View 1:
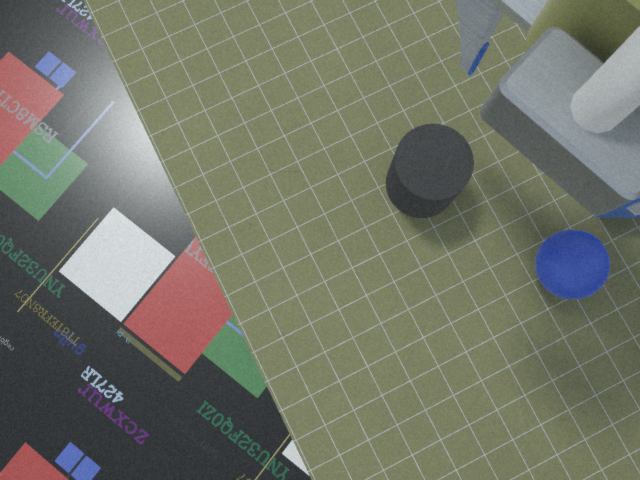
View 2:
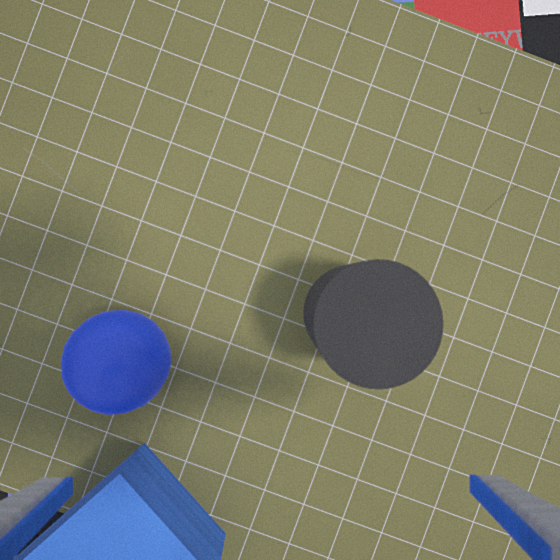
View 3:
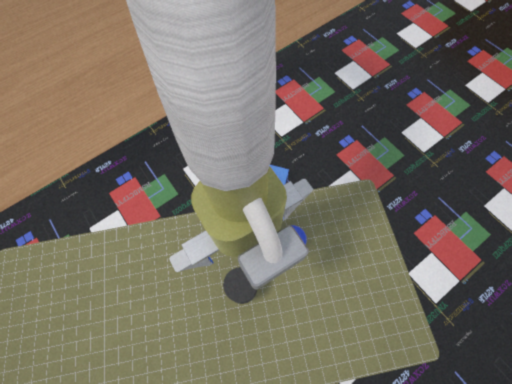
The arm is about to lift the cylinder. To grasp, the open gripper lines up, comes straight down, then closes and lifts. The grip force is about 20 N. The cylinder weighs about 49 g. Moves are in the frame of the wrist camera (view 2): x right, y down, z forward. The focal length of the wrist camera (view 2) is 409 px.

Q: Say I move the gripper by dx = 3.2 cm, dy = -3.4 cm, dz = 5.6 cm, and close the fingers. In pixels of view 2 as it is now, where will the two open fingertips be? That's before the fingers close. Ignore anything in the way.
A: (238, 314) and (485, 314)

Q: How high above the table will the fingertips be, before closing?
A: 1.9 cm

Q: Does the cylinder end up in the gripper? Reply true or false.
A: true
